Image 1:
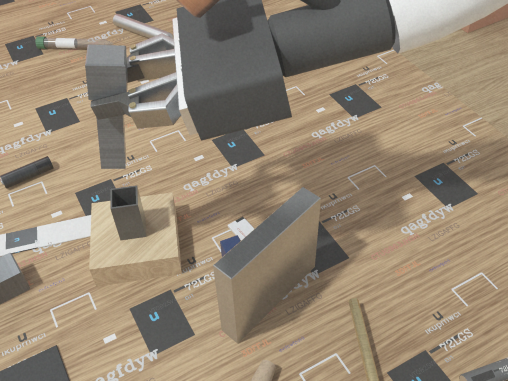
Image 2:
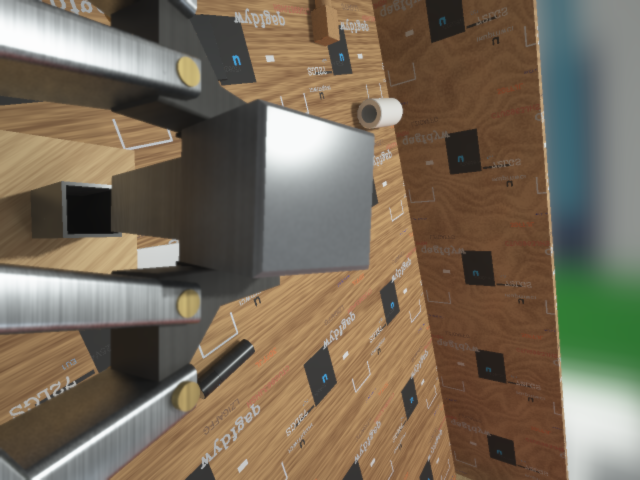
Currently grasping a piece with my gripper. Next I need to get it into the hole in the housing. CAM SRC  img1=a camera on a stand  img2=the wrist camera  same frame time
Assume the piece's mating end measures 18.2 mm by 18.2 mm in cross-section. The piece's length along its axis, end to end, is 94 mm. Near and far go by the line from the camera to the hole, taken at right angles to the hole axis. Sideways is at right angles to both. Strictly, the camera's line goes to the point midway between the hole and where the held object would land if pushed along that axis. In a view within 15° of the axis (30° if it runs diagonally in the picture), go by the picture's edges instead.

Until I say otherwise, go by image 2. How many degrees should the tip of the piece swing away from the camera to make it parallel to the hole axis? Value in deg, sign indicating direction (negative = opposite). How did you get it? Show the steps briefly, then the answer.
Tip at (140, 205)
50 mm back along its center line: (205, 202)
If it were straight, that would be at (230, 193)
The difference has a component of 24.8 px towards the camera
At about 3.26 px/mm, that's 24.8 / 3.26 = 7.6 mm
Its rear end leans asin(7.6 / 50) = 9° that way, so its tip points away from the camera
Final answer: -9
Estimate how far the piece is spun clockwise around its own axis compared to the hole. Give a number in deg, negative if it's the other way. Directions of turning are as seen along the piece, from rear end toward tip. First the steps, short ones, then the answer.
Across its tip, its midline runs from (139, 231) to (141, 179)
Matched to the hole, that would run from (140, 231) to (140, 179)
So it's rolled about 2° clockwise
Final answer: 2
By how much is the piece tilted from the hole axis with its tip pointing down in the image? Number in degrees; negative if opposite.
-1
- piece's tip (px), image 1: (113, 160)
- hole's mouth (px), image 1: (124, 196)
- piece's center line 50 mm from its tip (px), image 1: (110, 108)
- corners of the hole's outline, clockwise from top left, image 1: (112, 189), (135, 186), (136, 204), (112, 207)
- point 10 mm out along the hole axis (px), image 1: (121, 188)
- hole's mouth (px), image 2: (93, 210)
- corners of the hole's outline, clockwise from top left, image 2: (65, 185), (117, 188), (118, 233), (67, 234)
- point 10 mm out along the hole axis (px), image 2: (103, 209)
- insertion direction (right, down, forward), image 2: [-0.77, 0.00, 0.64]
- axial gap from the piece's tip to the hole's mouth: 41.2 mm
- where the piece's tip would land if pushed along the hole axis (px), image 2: (93, 211)
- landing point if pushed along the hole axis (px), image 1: (123, 196)
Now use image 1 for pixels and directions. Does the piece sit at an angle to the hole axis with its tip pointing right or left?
left
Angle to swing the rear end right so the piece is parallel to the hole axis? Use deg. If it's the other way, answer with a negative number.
-9
